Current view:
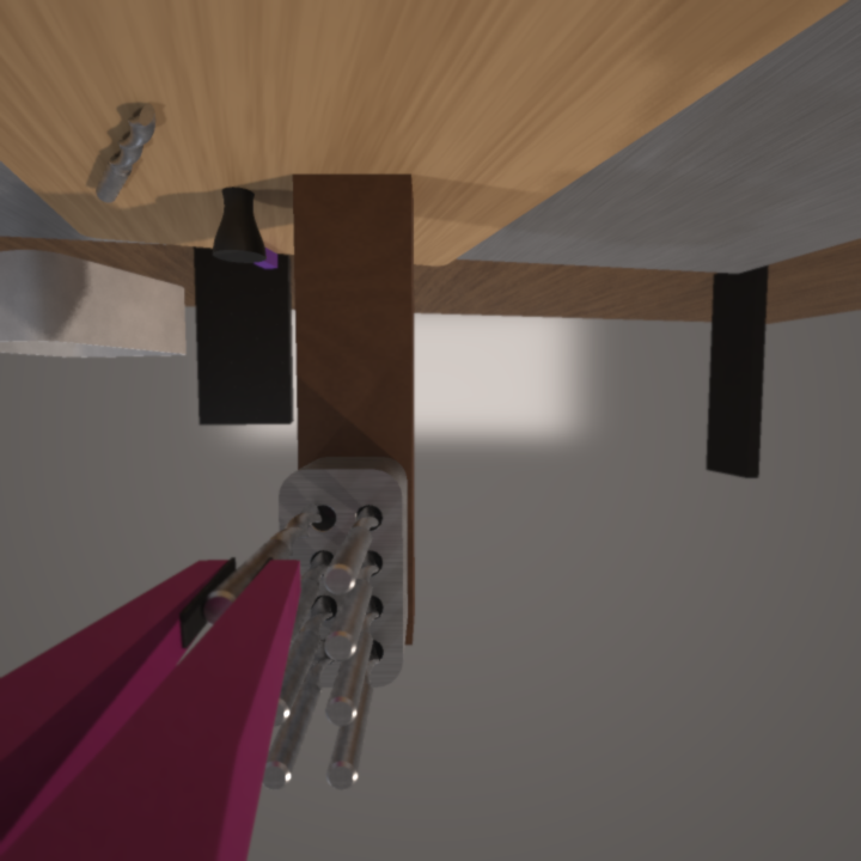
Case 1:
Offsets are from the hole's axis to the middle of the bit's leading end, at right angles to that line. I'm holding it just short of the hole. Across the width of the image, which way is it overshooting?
To the left.
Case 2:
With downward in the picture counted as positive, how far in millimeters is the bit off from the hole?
-2.8 mm
